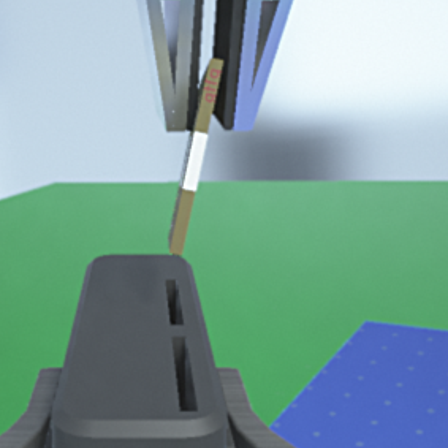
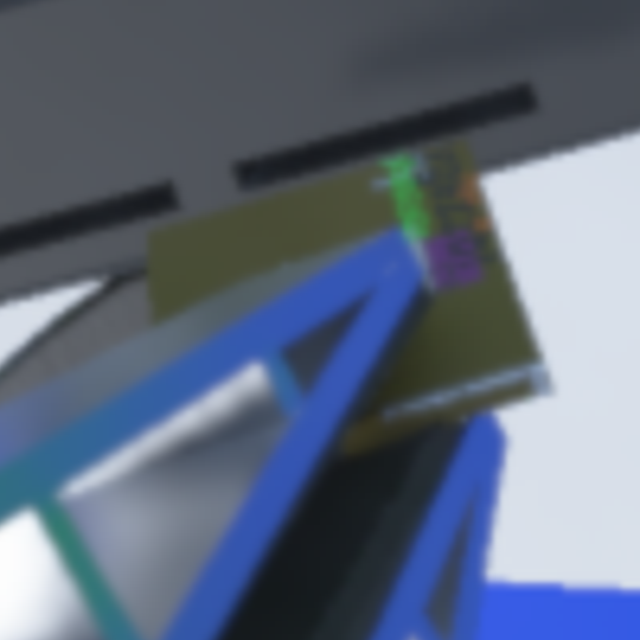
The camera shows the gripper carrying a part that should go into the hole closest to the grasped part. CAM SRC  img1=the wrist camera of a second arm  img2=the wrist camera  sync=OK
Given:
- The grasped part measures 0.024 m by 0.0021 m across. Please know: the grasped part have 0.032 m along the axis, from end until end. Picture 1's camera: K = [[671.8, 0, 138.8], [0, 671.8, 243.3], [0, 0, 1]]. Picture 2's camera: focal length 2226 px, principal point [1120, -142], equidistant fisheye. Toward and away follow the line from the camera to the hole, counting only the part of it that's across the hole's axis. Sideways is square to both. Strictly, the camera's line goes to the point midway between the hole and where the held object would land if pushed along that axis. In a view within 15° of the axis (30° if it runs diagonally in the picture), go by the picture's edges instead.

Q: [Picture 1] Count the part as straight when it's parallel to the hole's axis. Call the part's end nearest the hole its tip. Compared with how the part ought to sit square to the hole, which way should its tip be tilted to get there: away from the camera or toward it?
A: Away from the camera
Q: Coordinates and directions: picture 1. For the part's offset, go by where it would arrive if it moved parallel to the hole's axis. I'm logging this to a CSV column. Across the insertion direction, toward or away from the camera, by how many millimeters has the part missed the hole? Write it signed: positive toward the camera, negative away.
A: 4.1
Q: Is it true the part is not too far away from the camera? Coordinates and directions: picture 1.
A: Yes
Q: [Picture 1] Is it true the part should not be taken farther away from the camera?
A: No
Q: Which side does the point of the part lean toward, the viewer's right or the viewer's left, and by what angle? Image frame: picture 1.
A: The viewer's left, 11°
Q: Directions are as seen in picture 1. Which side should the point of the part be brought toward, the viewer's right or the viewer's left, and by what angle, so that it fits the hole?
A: The viewer's right, 11°
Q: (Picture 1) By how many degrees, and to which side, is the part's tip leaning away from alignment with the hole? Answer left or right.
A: 11 degrees, left
